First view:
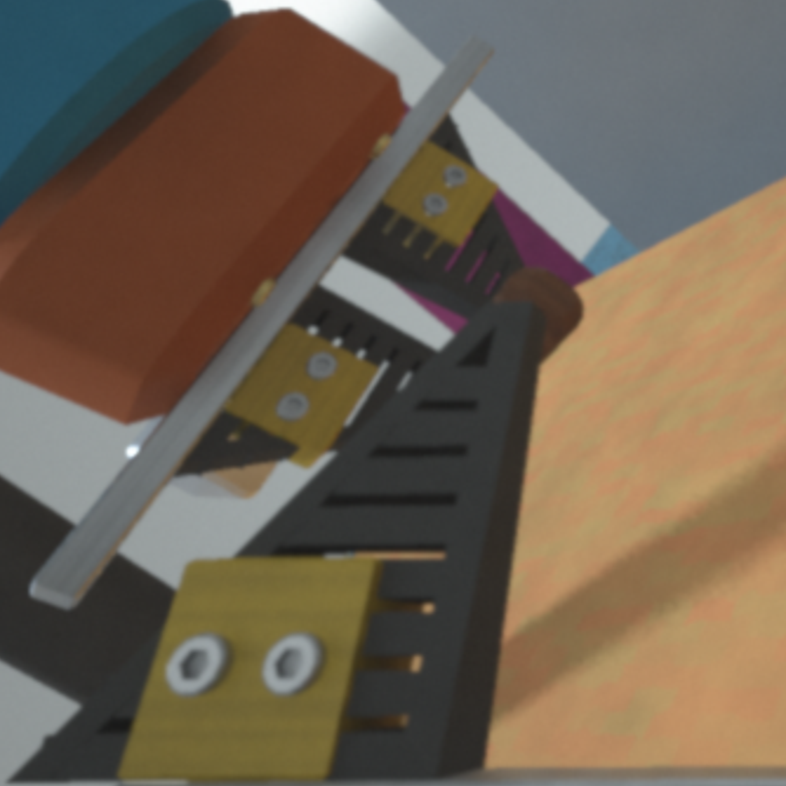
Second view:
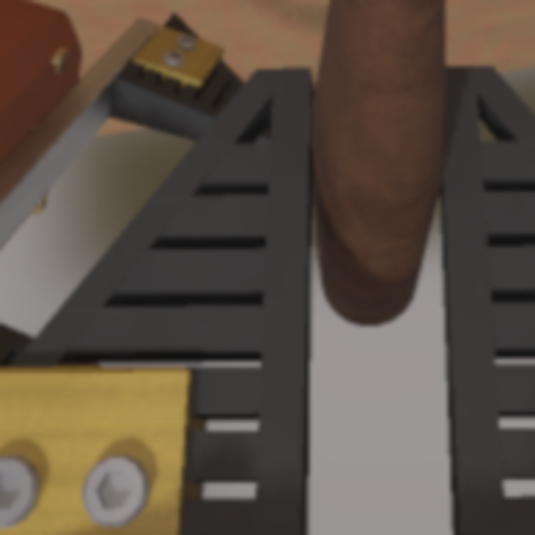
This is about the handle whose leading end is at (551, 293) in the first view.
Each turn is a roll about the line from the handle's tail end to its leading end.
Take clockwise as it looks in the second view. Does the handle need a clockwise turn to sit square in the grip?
Yes

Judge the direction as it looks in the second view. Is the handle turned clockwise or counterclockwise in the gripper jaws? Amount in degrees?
Counterclockwise, 9°

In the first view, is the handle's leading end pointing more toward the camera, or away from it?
Toward
